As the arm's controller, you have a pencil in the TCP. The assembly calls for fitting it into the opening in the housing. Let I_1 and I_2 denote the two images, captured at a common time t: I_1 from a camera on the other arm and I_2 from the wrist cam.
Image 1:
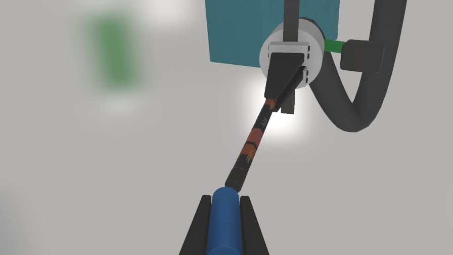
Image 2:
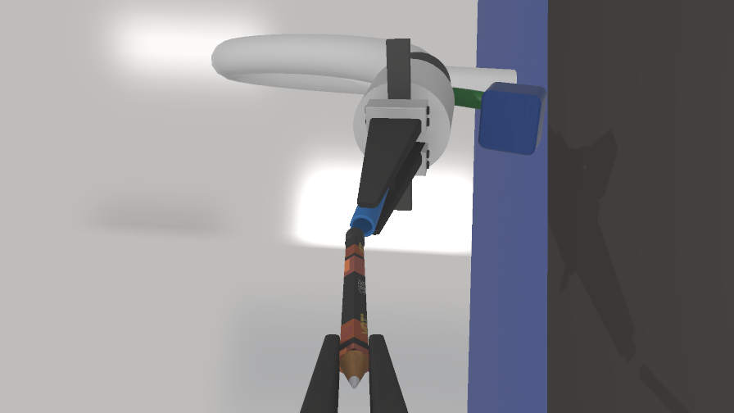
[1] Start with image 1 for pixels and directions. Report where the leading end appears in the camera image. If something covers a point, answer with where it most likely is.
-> (232, 187)

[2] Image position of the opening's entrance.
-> (225, 198)

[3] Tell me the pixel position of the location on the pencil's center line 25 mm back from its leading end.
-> (244, 160)

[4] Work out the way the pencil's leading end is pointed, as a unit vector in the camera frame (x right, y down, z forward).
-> [-0.29, 0.45, -0.85]

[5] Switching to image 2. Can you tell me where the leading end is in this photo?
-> (354, 235)

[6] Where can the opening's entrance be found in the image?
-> (362, 226)

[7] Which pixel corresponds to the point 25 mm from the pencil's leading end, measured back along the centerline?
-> (354, 253)

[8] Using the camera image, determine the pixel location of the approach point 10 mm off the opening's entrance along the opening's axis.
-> (358, 237)

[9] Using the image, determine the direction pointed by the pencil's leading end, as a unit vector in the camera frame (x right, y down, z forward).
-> [-0.02, -0.23, 0.97]

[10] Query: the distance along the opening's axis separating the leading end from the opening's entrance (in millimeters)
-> 13

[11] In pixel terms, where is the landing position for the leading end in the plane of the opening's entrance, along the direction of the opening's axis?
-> (360, 221)

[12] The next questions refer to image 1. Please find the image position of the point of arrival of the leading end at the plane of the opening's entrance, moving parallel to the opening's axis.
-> (232, 200)

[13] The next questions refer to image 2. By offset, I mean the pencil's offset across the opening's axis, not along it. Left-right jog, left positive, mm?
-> -2 mm

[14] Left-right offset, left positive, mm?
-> 2 mm

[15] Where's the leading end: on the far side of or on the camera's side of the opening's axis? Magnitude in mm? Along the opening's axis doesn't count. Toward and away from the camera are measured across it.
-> 3 mm to the camera's side

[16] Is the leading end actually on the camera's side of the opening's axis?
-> yes

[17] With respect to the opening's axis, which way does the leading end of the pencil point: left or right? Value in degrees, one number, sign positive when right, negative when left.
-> -6.0

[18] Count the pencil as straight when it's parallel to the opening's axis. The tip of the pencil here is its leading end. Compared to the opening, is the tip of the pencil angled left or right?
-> Left.

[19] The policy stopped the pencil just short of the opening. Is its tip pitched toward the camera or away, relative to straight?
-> Its tip is pitched away from the camera.

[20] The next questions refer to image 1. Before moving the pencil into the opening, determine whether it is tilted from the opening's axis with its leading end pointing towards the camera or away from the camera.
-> away

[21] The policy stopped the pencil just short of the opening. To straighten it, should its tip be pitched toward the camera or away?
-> Its tip should be pitched toward the camera.
